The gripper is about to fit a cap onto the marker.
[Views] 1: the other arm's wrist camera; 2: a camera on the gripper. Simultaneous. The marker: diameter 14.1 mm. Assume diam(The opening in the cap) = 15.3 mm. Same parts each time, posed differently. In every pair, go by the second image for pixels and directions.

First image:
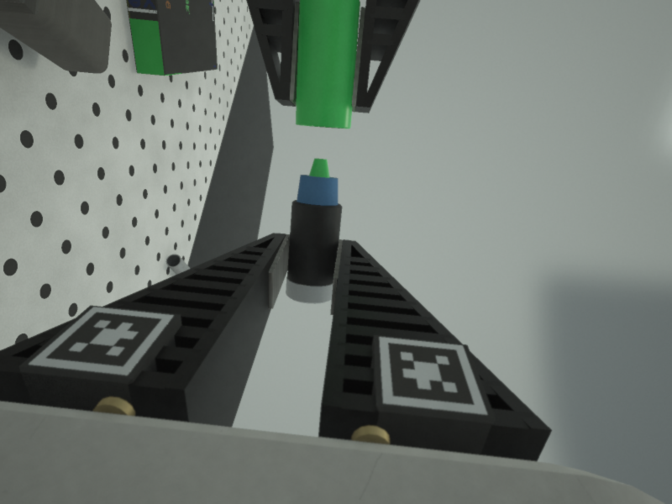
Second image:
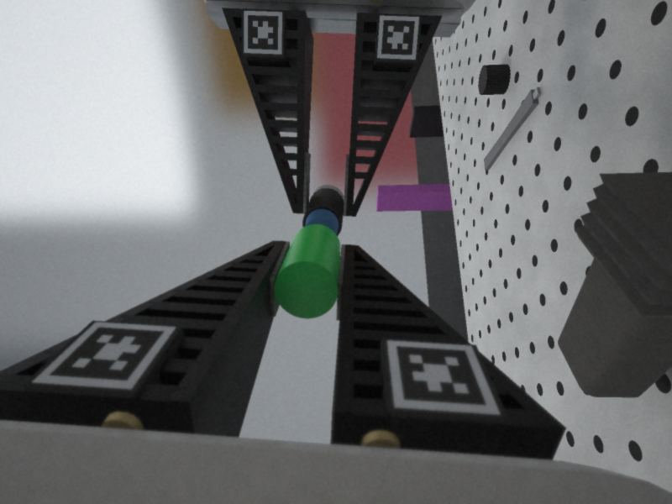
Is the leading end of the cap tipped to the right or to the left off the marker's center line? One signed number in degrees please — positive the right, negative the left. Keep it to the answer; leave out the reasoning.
0
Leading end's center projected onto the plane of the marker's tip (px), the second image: (318, 236)

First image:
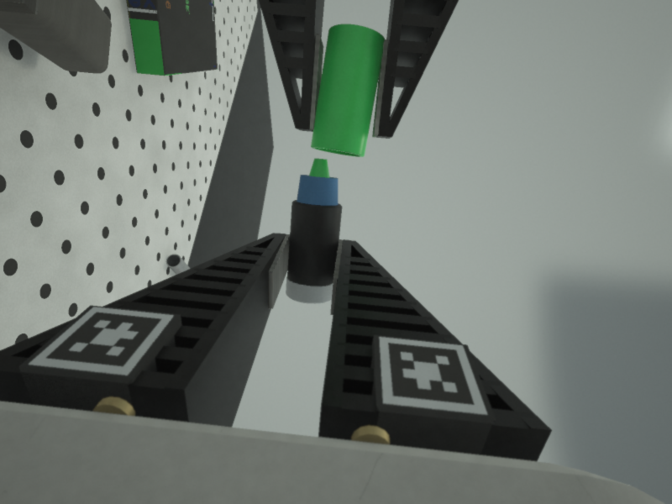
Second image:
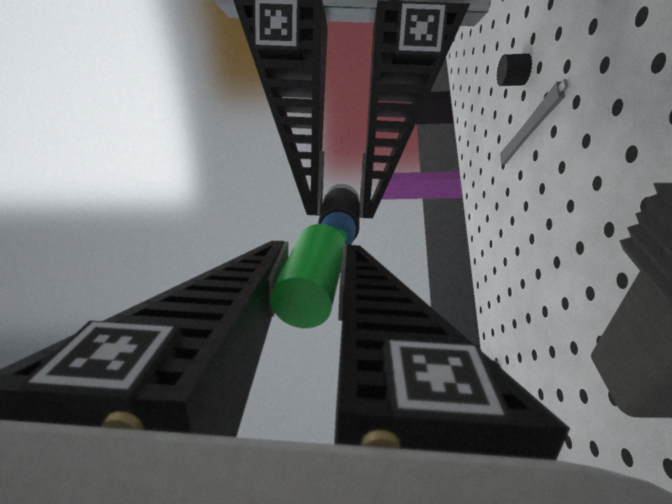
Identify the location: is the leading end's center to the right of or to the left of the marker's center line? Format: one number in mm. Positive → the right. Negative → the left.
-5.3
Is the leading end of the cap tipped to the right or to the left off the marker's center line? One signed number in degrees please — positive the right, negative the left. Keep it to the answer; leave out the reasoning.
4
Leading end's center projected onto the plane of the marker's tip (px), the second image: (322, 242)

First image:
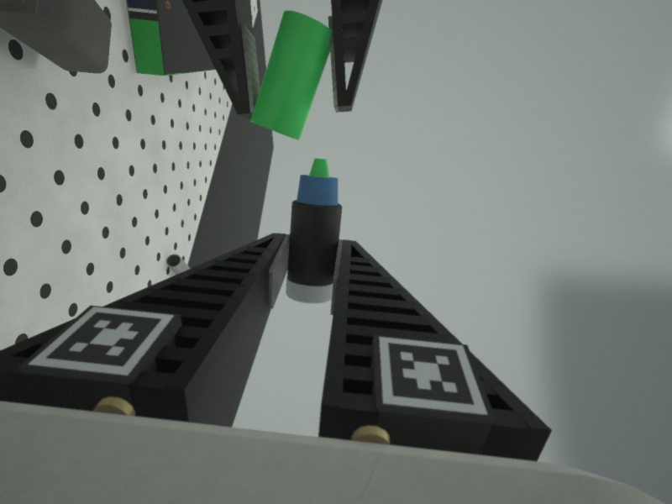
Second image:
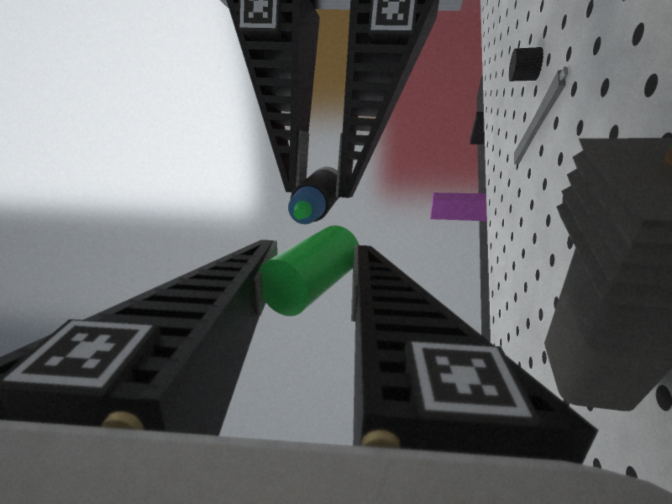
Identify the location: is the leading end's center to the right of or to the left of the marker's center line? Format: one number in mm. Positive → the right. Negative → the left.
17.1
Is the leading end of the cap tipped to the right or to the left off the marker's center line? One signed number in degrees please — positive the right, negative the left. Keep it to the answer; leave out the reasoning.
16
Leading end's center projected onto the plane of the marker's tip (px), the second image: (342, 240)
